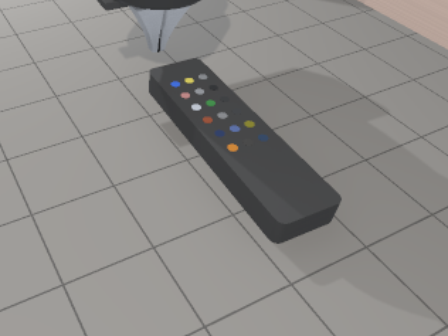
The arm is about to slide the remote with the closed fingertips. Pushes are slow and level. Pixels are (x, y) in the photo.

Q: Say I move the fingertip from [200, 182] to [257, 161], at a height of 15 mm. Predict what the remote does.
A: It slides, and turns counterclockwise by about 15° (seen from above).
